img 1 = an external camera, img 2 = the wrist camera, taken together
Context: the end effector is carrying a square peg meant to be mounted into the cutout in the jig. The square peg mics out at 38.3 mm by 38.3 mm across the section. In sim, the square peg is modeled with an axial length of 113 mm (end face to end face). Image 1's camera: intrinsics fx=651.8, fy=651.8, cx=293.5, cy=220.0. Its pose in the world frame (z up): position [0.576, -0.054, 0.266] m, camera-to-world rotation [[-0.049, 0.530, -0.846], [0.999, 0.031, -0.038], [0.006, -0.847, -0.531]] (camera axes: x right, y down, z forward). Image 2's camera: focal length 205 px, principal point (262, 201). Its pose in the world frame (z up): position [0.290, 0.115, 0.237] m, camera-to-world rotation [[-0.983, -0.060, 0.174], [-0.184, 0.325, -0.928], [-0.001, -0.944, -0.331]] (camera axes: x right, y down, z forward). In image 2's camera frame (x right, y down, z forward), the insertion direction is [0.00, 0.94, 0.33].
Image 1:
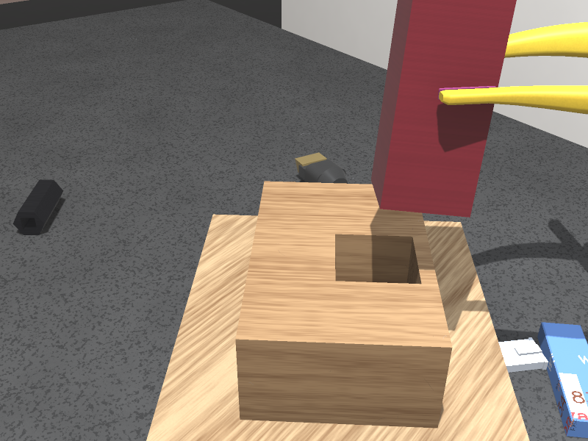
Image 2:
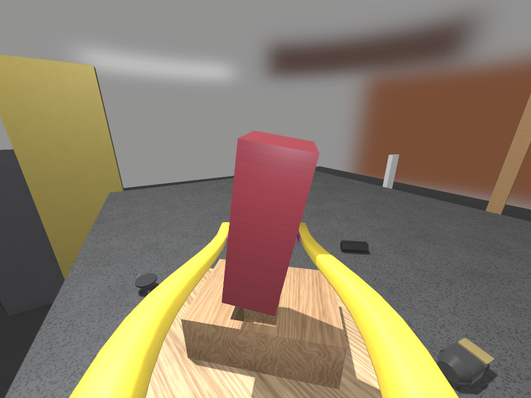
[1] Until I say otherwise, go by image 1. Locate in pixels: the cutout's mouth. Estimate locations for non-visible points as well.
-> (375, 257)
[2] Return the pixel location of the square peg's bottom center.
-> (417, 197)
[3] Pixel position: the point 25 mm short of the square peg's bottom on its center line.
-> (427, 143)
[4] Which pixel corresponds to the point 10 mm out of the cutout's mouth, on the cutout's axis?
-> (377, 240)
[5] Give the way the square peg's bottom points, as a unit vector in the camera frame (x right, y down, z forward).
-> [-0.10, 0.92, 0.38]
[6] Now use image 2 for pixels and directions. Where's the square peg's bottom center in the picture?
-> (253, 287)
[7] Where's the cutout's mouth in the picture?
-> (257, 304)
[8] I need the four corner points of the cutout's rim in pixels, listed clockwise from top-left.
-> (242, 286), (280, 291), (275, 326), (230, 319)
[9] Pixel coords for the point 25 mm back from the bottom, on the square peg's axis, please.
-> (258, 263)
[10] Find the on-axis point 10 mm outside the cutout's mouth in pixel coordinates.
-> (257, 295)
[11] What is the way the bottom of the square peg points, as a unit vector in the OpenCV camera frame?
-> [-0.15, 0.89, 0.43]
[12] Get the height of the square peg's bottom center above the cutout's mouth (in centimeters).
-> 3.33
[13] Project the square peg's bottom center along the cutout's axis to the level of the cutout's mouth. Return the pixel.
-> (254, 319)
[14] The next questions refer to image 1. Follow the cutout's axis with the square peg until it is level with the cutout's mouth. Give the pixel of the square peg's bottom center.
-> (410, 258)
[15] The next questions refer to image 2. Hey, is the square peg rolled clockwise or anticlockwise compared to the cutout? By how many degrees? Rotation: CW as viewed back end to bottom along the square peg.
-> 2° anticlockwise
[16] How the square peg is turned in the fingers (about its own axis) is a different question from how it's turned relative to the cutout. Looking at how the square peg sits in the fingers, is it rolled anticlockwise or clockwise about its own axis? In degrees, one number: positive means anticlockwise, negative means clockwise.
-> -9
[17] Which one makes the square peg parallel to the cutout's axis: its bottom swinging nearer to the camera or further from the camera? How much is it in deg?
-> 7° nearer
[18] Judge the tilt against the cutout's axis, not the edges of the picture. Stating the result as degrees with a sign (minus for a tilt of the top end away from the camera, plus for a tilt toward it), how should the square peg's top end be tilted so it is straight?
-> -7°
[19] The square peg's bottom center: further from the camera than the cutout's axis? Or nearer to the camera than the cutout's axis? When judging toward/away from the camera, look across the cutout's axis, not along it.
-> Nearer
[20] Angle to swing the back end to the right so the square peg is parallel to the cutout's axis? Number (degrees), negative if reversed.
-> -9
